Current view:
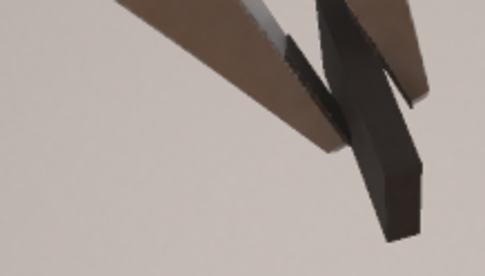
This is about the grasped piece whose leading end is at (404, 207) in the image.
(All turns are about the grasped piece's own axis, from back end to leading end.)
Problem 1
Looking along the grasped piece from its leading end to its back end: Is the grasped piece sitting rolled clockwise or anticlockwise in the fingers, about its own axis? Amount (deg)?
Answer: Clockwise, 25°
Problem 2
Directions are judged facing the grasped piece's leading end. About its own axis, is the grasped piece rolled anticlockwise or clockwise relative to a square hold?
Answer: Clockwise
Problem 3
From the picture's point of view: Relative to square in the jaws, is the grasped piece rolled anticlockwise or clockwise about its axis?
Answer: Clockwise
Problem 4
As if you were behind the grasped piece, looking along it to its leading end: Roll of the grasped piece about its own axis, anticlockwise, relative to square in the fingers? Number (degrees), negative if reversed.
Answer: 25
